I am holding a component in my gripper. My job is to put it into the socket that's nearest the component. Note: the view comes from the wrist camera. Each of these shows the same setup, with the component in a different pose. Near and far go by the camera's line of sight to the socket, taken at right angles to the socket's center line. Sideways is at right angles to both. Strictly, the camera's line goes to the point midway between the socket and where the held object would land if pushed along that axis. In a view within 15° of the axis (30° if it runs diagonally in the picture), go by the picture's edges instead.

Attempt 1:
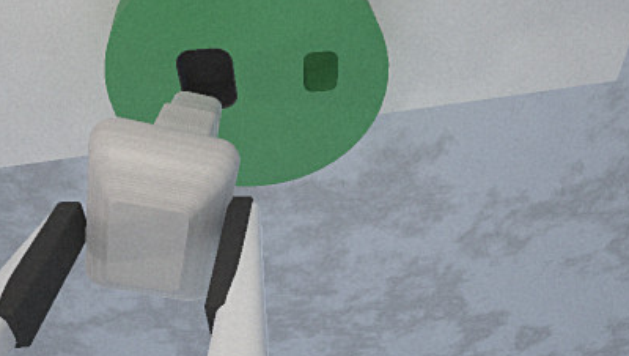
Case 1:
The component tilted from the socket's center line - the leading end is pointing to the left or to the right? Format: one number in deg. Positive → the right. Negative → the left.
9.5
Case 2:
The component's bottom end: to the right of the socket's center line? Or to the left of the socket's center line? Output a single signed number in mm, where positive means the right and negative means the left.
-4.3
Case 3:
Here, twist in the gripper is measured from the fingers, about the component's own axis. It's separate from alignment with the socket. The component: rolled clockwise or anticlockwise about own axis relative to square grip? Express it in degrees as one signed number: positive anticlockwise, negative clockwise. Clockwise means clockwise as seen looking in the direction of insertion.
-16.1
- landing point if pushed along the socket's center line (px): (196, 80)
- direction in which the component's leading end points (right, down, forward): [-0.04, -0.55, 0.83]
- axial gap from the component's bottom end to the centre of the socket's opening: 27.6 mm

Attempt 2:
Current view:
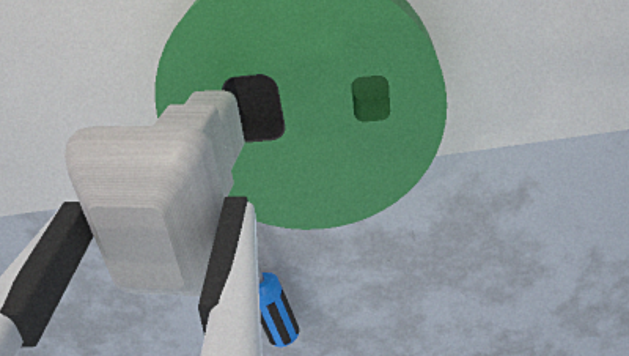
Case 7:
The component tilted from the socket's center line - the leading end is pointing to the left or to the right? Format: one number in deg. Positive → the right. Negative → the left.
5.5
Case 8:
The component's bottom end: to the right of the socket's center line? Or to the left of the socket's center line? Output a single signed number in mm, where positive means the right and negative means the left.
-11.5
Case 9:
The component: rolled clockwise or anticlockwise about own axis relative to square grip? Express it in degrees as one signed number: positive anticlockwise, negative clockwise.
2.8
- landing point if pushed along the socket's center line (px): (226, 100)
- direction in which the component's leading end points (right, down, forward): [0.12, -0.57, 0.82]
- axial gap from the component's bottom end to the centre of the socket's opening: 15.9 mm

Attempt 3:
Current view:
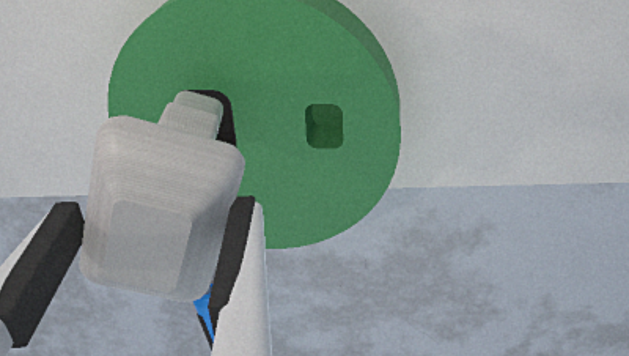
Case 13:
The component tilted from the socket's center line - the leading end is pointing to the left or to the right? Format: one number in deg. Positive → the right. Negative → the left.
-5.4
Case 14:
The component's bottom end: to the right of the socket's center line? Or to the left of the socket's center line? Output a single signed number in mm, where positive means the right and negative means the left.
-3.9
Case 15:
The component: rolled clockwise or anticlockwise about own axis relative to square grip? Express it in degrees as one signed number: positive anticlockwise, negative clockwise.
-20.4
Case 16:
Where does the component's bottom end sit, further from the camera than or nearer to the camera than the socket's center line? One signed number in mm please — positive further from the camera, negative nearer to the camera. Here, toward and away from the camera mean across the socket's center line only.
-5.0
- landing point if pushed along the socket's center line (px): (203, 110)
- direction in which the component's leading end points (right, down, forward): [-0.04, -0.55, 0.83]
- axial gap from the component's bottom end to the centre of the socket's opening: 10.0 mm

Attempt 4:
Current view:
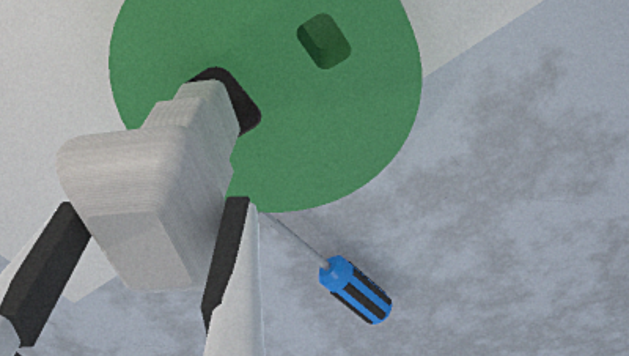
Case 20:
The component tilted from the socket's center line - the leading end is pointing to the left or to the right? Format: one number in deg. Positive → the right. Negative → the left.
5.3
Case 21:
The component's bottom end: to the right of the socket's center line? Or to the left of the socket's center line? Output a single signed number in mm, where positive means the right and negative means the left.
-3.4
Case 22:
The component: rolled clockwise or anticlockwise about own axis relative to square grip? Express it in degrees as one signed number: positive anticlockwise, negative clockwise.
9.8
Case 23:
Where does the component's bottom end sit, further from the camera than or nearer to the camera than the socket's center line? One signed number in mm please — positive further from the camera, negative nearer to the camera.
-1.8
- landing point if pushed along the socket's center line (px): (214, 98)
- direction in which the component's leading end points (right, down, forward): [0.08, -0.63, 0.77]
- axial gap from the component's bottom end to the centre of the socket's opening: 8.1 mm
